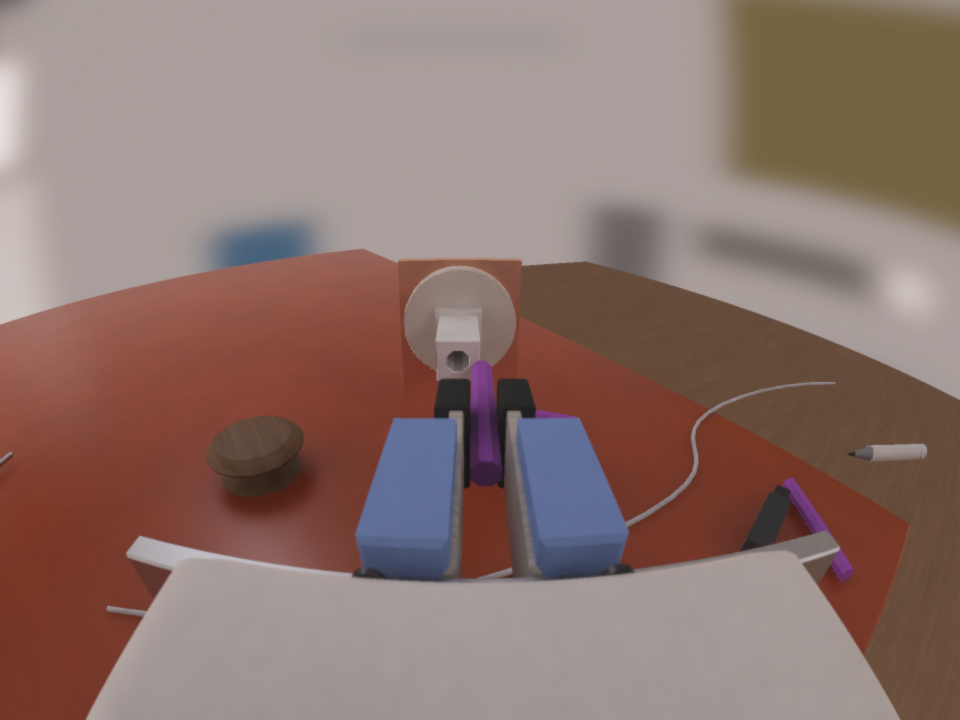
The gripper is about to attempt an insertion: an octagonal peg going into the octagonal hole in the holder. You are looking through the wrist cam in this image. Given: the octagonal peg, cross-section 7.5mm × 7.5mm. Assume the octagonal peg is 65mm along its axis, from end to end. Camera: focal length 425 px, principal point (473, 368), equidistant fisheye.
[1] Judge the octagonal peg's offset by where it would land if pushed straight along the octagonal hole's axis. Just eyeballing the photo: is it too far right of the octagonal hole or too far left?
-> It's too far right.

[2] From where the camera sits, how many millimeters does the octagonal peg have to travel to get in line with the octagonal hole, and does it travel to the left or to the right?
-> 8.6 mm, to the left

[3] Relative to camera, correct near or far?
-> Near

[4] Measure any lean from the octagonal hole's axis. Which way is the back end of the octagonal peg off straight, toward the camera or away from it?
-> Toward the camera, by 2°.

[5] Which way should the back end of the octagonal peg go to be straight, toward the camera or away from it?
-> Away from the camera, by 2°.
